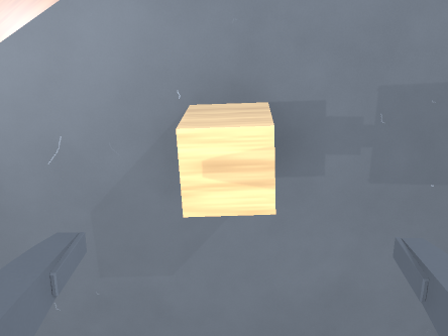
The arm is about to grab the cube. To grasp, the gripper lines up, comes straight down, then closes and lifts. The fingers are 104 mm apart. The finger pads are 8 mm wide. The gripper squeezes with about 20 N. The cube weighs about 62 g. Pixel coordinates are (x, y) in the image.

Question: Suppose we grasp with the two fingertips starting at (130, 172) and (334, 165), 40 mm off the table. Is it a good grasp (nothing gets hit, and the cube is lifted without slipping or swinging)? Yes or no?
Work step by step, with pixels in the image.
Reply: Way in: clear.
The fingers overlap it by 7 mm from their tips.
Width at the pads: 46 mm
Once gripped, the pads press on it head-on.
Weight: about 62 g
Center of mass: (229, 155), 1 mm horizontally from the middle of where it's gripped
The pads can hold that.
Answer: Yes
